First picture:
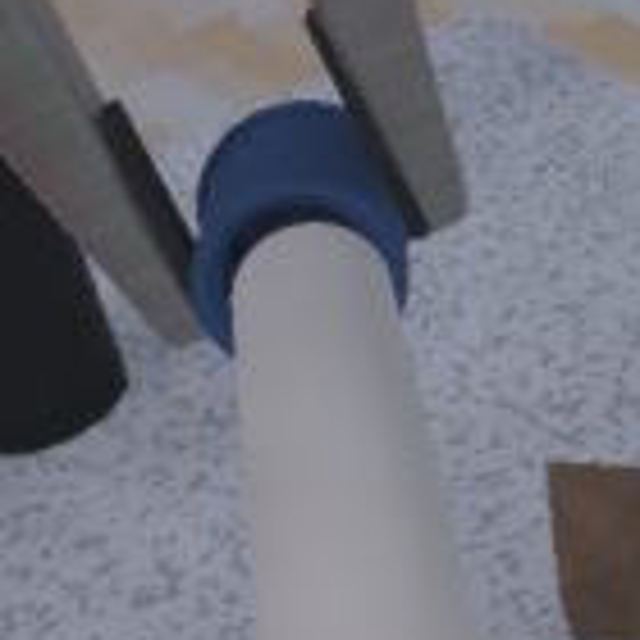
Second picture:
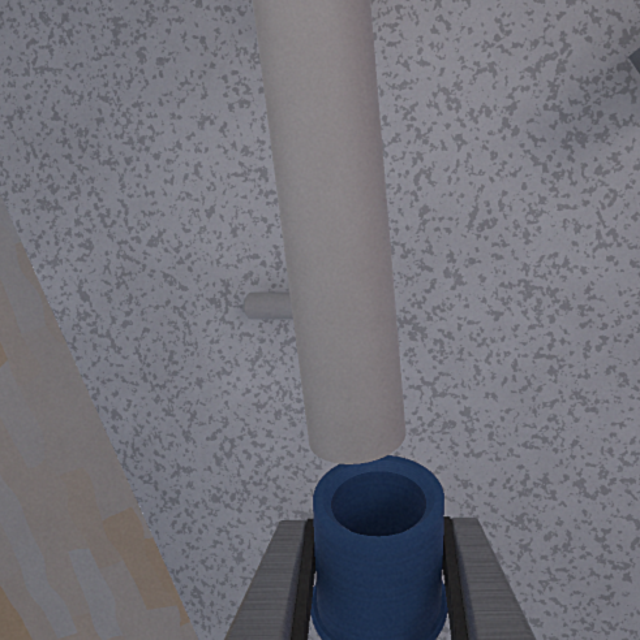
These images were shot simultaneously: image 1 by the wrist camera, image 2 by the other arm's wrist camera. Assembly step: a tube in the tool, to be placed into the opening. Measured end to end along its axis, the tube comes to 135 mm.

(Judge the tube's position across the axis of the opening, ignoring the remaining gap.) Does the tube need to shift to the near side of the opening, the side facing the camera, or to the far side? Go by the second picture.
far
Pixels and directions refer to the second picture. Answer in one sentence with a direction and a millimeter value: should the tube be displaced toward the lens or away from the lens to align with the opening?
It should be displaced 3 mm away from the lens.
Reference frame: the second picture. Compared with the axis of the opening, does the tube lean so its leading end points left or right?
Right
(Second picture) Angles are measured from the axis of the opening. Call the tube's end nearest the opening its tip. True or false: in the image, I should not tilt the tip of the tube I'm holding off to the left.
False
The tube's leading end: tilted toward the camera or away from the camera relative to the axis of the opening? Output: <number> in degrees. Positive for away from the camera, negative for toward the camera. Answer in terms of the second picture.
-3
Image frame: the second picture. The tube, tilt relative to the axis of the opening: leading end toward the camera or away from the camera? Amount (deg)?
Toward, 3°
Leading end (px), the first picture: (312, 297)
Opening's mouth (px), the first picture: (300, 281)
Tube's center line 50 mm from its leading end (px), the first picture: (346, 510)
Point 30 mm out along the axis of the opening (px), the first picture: (290, 387)
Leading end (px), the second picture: (357, 435)
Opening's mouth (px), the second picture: (378, 494)
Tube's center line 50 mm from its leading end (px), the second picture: (330, 172)
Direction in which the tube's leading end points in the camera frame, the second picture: [0.08, 0.96, 0.25]
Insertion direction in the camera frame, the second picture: [0.00, 0.96, 0.29]
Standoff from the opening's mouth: 16 mm
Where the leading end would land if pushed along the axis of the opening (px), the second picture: (358, 506)
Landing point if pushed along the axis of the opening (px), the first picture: (316, 245)
